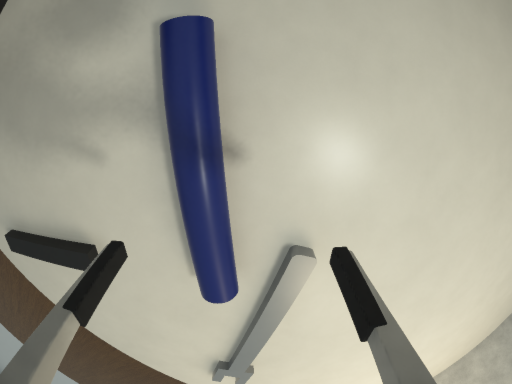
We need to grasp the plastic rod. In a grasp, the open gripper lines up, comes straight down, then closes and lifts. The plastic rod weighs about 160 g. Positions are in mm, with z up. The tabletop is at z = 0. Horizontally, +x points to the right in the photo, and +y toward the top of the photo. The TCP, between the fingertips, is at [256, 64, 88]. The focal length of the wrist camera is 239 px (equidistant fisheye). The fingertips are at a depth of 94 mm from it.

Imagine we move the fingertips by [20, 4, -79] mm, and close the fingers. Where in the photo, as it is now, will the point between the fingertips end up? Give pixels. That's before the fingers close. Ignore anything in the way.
[264, 179]

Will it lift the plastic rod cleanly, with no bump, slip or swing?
No.

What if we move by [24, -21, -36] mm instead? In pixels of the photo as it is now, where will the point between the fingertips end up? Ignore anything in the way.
[274, 246]

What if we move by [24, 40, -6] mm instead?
[287, 153]

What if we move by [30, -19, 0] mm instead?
[293, 286]

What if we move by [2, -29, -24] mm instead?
[235, 270]
